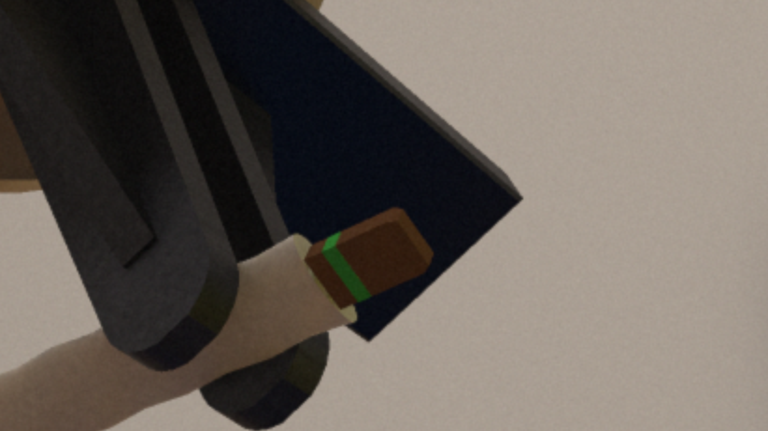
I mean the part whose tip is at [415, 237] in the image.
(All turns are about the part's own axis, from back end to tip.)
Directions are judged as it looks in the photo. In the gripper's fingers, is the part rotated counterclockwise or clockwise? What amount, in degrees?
Clockwise, 24°
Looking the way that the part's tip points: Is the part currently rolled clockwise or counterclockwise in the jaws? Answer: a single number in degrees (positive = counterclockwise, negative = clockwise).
24
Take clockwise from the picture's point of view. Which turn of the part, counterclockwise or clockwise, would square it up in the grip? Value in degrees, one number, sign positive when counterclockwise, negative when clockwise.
24
